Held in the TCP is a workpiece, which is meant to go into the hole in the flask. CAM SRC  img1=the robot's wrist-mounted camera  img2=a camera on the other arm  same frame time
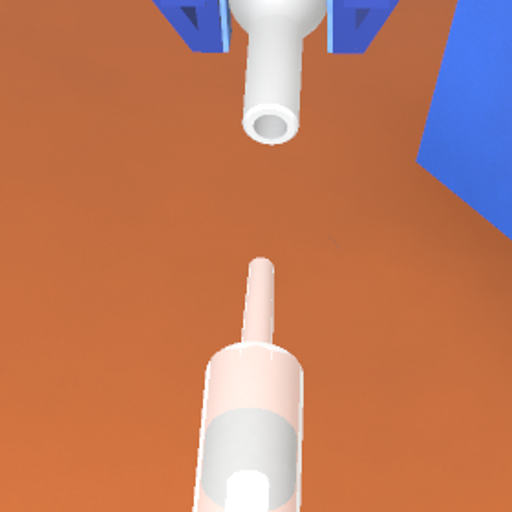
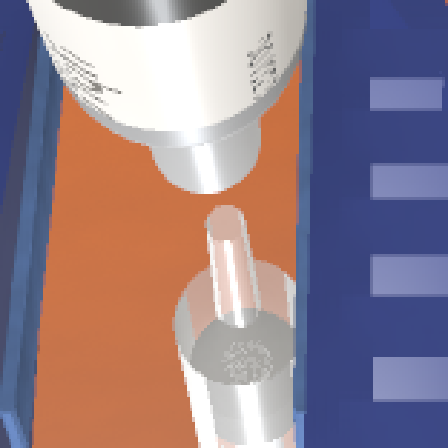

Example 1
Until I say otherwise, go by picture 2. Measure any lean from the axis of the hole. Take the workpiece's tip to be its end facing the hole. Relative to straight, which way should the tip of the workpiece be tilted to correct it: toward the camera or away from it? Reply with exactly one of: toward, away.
toward
